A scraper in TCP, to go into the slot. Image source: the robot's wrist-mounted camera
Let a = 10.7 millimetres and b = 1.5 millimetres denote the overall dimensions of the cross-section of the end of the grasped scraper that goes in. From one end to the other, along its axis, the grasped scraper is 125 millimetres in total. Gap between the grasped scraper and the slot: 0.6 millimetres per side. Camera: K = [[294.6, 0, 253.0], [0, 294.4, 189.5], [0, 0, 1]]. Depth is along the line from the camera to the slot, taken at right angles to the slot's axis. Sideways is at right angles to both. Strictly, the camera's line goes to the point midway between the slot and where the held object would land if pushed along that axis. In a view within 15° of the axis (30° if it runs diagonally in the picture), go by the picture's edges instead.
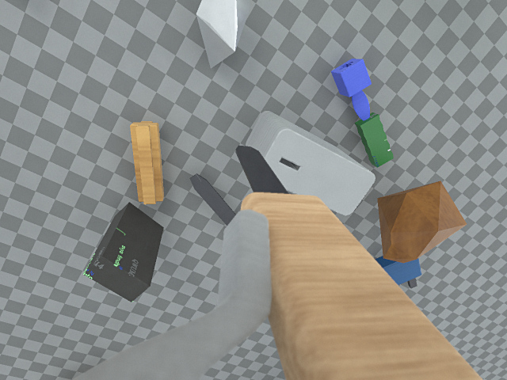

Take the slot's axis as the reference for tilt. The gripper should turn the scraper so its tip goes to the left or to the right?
So the tip goes to the right.
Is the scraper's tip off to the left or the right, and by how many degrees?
The left, 2°
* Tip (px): [244, 146]
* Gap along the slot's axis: 9.1 mm
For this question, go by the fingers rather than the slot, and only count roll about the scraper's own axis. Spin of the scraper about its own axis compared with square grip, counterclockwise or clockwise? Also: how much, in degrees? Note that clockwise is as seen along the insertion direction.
Counterclockwise, 20°
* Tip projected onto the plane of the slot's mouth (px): [242, 141]
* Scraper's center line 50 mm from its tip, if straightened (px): [263, 190]
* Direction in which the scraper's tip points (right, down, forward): [-0.18, -0.40, 0.90]
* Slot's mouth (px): [290, 164]
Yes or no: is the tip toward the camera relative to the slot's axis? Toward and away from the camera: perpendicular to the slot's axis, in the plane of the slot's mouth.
Yes
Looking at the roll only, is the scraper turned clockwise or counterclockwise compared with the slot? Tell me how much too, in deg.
Counterclockwise, 20°
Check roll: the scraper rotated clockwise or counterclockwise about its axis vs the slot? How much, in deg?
Counterclockwise, 20°
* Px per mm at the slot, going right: 1.9
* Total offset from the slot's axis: 29.1 mm
